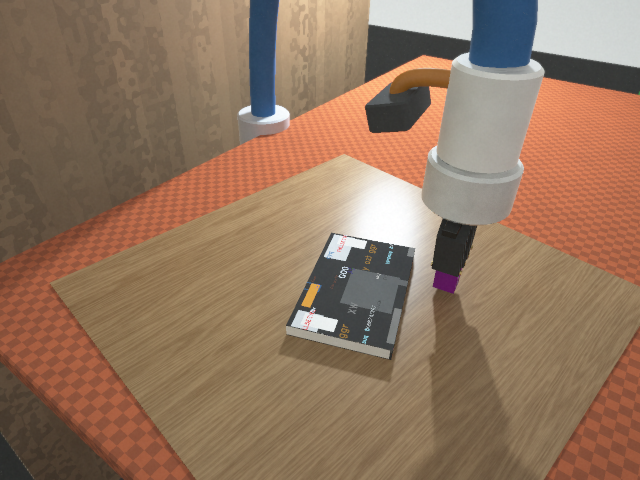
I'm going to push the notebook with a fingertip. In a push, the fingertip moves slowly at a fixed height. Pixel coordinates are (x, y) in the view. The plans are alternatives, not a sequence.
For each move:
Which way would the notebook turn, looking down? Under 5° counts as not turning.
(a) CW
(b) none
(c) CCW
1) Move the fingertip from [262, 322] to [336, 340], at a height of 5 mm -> c
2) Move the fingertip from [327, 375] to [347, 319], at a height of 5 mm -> b
